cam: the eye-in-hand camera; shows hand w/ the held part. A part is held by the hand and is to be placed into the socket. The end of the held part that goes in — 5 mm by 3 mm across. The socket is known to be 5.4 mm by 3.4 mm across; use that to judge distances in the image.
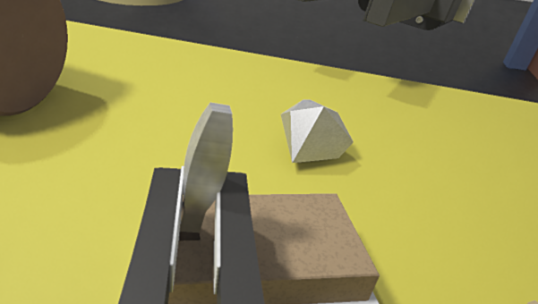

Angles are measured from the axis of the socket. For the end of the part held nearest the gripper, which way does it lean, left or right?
right
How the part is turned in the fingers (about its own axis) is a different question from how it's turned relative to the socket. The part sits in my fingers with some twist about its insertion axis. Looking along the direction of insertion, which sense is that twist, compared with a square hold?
Counterclockwise
